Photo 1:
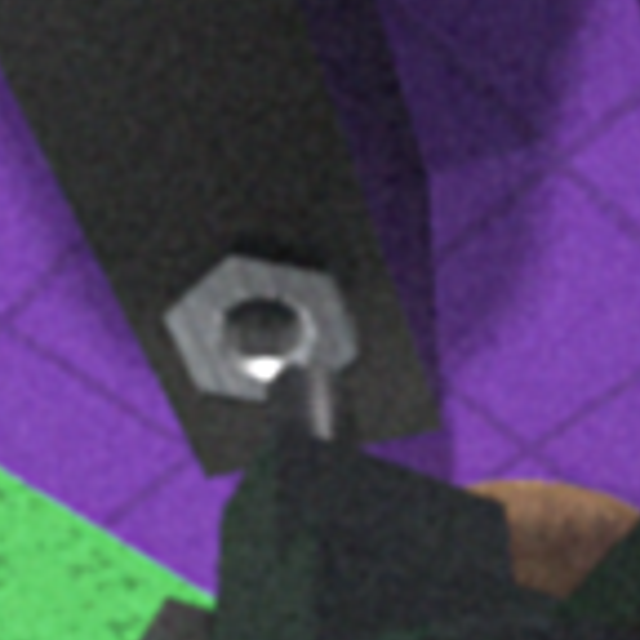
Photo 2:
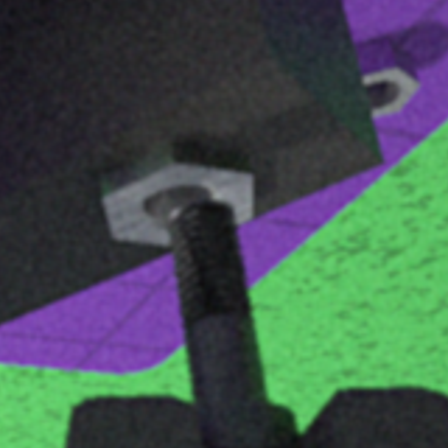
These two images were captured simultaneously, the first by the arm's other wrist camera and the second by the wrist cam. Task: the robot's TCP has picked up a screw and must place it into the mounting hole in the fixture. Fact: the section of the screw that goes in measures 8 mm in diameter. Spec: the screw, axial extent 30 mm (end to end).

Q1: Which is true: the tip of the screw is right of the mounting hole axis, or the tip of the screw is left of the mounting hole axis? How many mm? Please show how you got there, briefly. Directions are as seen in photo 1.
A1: Tip at (303, 387), mounting hole at (262, 334)
Gap along the axis ≈ 4.2 mm
Pushed straight in, it lands at (304, 360)
Its miss has a component of 43.1 px right
Scale that way ≈ 9.88 px/mm
Offset = 43.1 / 9.88 = 4.4 mm
Final answer: Right, 4.4 mm
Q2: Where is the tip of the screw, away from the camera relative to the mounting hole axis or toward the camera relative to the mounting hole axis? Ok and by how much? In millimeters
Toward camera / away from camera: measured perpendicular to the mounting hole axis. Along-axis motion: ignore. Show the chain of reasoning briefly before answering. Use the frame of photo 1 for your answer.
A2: Photo 1: tip at (303, 387), mounting hole at (262, 334)
Photo 2: tip at (201, 215), mounting hole at (179, 208)
Let g be the gap along the axis, d the offset away from photo 1's camera, and s the offset to the right in photo 1
s ≈ 4.4 mm
In photo 1 it looks 4.9 mm out along the axis: 0.64 g + 0.77 d - 0.02 s = 4.9
In photo 2 it looks 1.2 mm out along the axis: 0.86 g - 0.08 d - 0.5 s = 1.2
Solving: g = 4.2 mm, d = 3.0 mm
Final answer: Away, 3.0 mm
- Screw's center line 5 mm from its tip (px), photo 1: (303, 421)
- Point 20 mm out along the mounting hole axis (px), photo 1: (254, 474)
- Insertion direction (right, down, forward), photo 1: [0.01, -0.74, 0.67]
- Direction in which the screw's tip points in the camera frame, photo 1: [0.00, -0.75, 0.66]
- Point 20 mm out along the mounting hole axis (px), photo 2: (201, 361)
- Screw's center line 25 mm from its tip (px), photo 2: (233, 422)
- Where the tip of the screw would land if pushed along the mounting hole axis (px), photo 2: (196, 184)
